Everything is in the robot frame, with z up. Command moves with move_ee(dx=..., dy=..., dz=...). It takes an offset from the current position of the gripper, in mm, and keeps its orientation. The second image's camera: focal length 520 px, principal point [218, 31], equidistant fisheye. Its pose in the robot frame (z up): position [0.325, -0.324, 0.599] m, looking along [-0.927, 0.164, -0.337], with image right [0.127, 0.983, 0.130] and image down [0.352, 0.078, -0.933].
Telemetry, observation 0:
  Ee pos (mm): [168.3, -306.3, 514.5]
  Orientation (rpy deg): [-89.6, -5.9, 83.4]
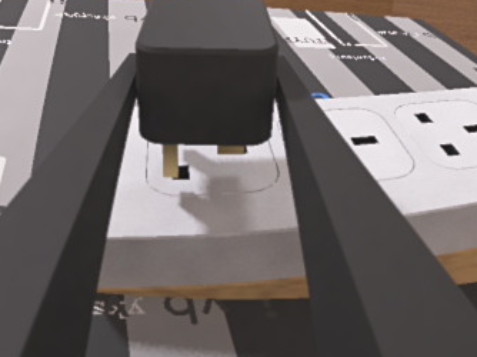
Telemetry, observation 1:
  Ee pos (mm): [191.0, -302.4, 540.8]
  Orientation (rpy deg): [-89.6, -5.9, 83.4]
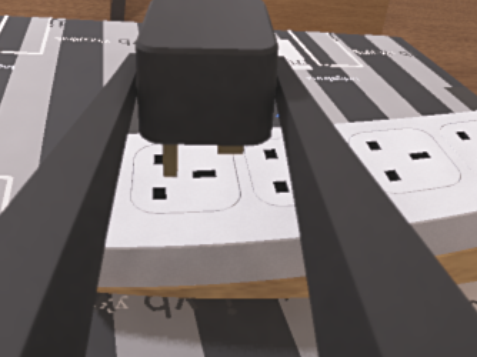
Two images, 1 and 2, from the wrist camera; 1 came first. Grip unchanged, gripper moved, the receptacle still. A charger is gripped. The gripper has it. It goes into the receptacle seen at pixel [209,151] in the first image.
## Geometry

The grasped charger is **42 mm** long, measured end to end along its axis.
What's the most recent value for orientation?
[-89.6, -5.9, 83.4]
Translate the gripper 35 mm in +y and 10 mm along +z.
move_ee(dx=0.0, dy=35.0, dz=10.0)
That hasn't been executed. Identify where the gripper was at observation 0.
[168.3, -306.3, 514.5]
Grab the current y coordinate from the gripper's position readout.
-302.4 mm
